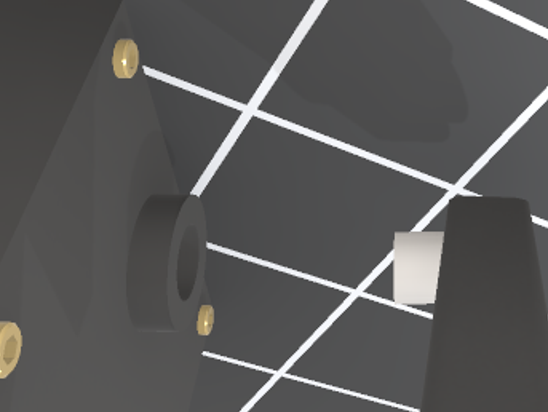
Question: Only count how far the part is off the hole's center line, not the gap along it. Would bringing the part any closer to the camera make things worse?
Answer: Yes
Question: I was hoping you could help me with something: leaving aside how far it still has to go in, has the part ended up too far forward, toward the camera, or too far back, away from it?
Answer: forward
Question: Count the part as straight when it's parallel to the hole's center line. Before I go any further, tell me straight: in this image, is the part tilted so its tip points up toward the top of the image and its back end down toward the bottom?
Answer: No
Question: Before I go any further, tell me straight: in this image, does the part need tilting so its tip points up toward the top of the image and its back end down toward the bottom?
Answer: Yes
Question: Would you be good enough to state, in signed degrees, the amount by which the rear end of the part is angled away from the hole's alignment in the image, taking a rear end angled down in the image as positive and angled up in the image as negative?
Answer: -2°
